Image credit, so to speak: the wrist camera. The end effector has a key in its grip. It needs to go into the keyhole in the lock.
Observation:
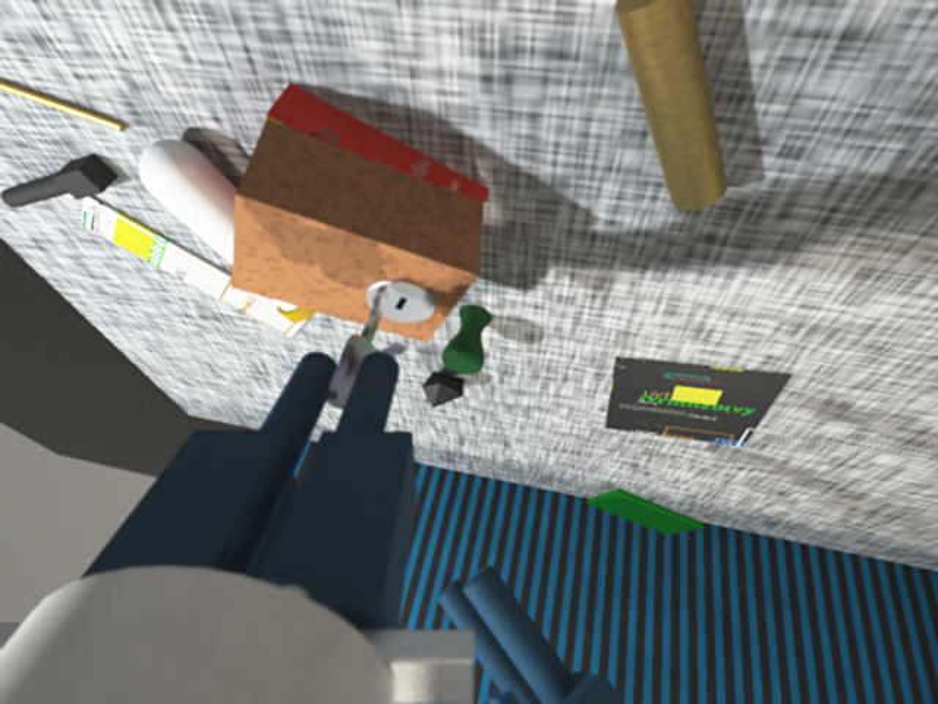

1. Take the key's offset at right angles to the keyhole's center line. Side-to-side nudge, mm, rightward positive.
7.1 mm

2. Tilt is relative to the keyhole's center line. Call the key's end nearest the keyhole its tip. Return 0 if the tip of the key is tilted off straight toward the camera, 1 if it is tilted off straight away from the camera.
0

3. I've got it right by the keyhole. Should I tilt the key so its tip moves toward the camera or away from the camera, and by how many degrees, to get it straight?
Tip away from the camera, 20.7°

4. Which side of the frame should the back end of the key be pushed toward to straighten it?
Right

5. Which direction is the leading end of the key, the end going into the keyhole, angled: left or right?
right

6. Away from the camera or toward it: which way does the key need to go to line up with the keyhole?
away

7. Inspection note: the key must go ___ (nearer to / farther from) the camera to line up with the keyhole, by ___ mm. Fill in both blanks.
Farther from, 12.4 mm
